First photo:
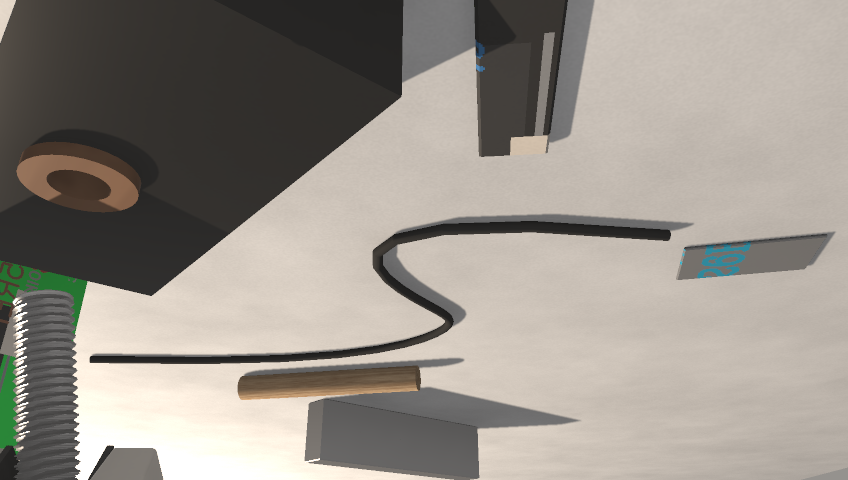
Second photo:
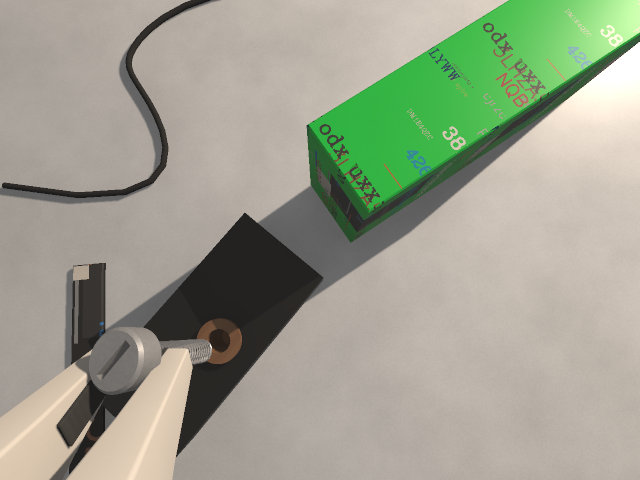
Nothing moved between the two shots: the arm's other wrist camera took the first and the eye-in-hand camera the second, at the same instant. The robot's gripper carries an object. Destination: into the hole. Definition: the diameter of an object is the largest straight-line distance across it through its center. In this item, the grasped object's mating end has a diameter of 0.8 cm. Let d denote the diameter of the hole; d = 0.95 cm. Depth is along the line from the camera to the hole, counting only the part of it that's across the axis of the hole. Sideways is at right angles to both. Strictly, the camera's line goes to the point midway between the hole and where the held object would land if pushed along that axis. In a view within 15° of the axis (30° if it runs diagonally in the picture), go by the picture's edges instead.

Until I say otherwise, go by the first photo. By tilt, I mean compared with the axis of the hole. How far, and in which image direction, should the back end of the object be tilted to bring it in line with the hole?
14° to the left

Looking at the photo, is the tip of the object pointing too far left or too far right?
It's pointing too far left.

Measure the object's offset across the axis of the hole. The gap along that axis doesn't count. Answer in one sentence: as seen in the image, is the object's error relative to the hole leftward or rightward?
Its error is leftward.

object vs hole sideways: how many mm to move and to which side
0.7 mm, right
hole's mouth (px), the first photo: (79, 185)
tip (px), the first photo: (43, 298)
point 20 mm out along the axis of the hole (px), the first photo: (48, 302)
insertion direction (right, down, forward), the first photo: [0.00, -0.90, 0.44]
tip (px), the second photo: (202, 351)
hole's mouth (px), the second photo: (218, 341)
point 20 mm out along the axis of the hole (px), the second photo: (200, 348)
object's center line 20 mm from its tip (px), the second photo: (163, 355)
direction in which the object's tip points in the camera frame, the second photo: [0.22, 0.24, 0.95]
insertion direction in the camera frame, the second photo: [0.00, 0.15, 0.99]
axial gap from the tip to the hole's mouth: 19.7 mm
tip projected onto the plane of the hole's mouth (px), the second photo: (219, 343)
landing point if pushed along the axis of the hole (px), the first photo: (74, 183)

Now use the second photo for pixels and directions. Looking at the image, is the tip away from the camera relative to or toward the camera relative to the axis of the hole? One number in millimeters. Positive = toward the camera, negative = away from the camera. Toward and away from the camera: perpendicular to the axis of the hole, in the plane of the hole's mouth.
0.1

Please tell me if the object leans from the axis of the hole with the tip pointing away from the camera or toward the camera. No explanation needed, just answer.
toward
